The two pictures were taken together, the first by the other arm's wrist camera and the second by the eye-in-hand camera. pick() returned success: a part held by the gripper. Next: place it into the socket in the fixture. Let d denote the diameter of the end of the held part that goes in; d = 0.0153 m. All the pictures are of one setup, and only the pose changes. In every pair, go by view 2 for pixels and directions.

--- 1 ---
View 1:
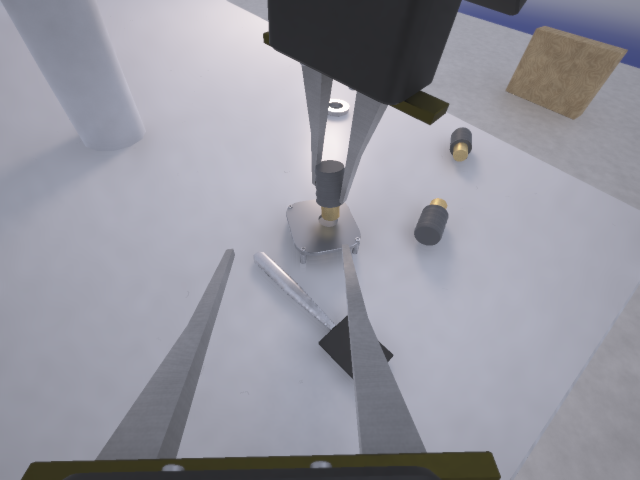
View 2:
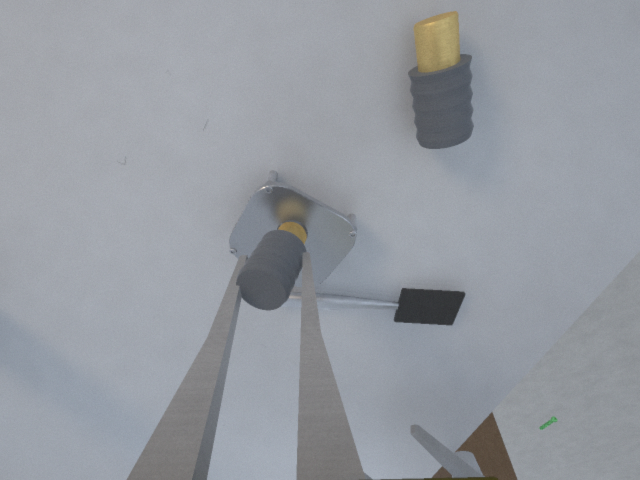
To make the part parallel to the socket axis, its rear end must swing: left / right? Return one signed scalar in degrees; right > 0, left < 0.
+11
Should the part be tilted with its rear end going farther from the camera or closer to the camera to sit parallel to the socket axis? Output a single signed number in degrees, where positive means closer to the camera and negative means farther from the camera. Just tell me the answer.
-2
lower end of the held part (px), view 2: (292, 234)
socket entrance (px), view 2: (292, 233)
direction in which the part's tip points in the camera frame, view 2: [0.24, -0.54, 0.81]

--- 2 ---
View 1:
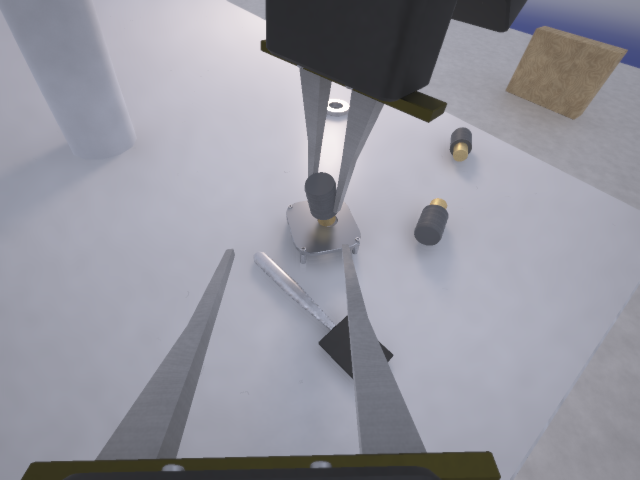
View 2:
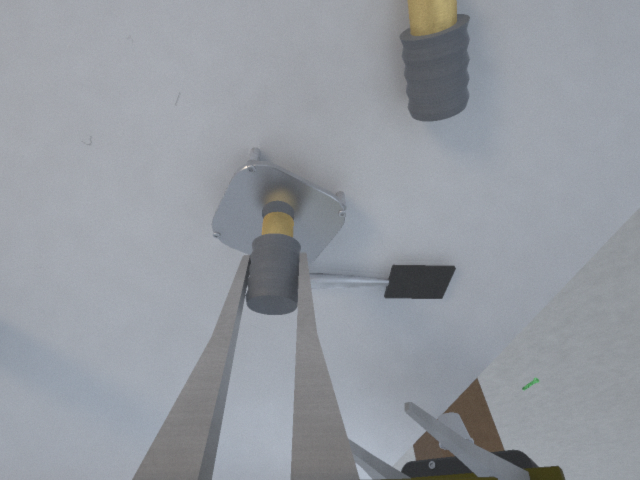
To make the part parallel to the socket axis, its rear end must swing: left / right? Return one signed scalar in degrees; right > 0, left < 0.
-2
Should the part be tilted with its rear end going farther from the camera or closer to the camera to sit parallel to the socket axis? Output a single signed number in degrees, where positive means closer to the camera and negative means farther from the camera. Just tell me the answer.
+15
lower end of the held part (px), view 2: (278, 220)
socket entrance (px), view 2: (278, 214)
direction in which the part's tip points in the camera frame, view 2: [0.01, -0.84, 0.54]

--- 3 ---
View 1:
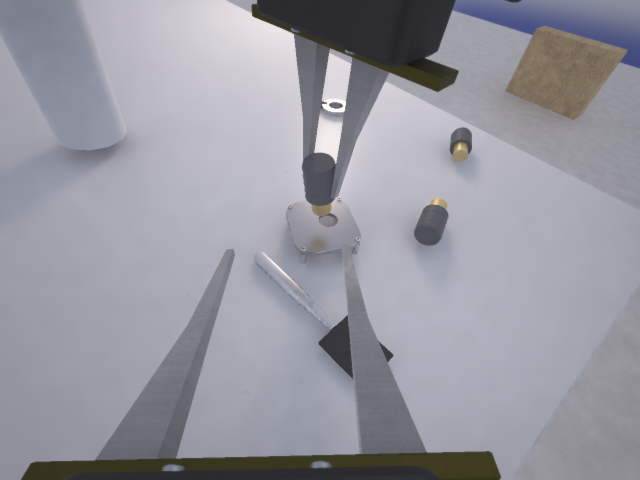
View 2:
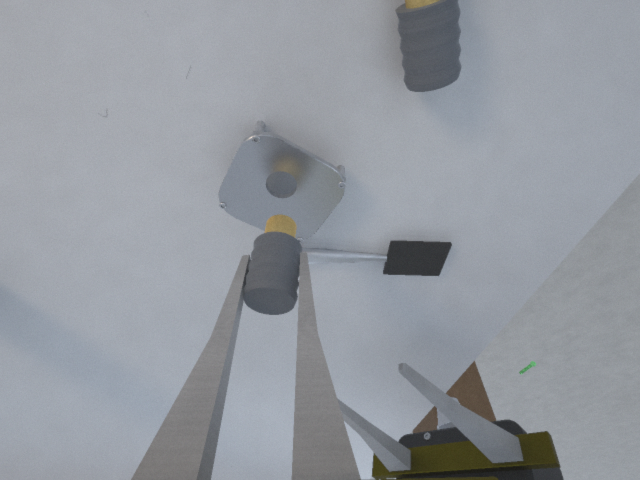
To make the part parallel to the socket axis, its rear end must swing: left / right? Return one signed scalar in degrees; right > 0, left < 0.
+1
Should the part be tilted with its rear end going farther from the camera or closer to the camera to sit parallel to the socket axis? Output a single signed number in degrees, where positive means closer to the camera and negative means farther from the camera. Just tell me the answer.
+7
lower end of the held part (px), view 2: (281, 225)
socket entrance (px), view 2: (281, 185)
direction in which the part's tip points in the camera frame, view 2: [0.06, -0.75, 0.66]
